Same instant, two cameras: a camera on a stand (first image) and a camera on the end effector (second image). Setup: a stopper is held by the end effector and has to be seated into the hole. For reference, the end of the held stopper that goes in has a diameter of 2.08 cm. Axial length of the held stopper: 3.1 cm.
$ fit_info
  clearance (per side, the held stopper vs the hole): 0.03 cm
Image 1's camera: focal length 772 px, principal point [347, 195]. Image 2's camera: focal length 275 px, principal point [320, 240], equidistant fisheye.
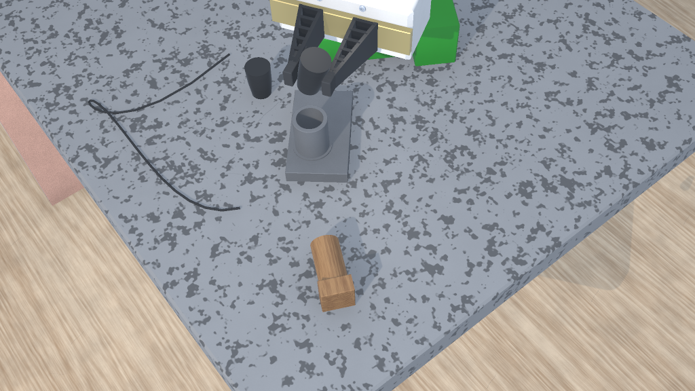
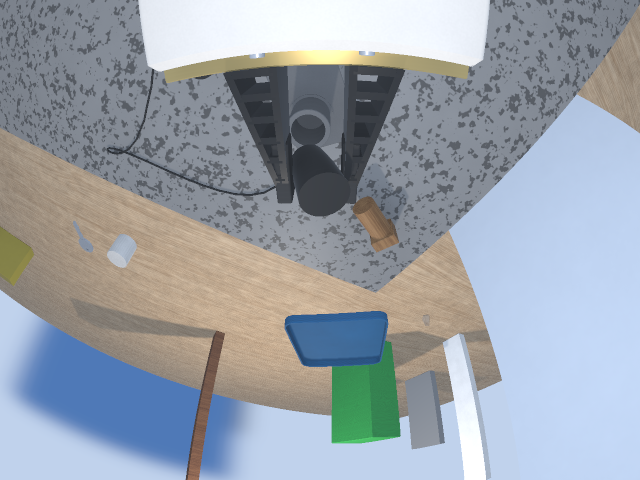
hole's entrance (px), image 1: [309, 118]
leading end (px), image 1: [308, 85]
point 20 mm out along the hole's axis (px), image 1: [307, 101]
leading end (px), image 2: [308, 159]
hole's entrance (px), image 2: [308, 130]
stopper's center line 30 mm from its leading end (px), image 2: [324, 193]
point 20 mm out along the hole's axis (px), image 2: [306, 143]
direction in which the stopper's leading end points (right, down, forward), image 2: [-0.25, -0.69, 0.68]
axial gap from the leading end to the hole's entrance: 39 mm
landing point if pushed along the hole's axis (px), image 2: [312, 131]
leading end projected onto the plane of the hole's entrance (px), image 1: [312, 120]

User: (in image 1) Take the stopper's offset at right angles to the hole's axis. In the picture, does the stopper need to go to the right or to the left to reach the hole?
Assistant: It needs to go to the left.

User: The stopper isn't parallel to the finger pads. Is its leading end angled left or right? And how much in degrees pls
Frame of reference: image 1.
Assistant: left, 15 deg

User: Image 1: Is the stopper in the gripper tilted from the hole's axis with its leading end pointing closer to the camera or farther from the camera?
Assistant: farther

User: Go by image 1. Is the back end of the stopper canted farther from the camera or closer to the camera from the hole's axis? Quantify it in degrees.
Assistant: closer, 9 deg

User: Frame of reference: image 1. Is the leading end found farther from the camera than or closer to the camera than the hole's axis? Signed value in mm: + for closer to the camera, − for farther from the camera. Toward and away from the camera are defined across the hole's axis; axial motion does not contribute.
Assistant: 2

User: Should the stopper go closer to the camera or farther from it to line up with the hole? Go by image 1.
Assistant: Farther

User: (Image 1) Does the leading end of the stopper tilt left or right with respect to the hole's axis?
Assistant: left

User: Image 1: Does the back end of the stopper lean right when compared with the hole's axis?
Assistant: yes
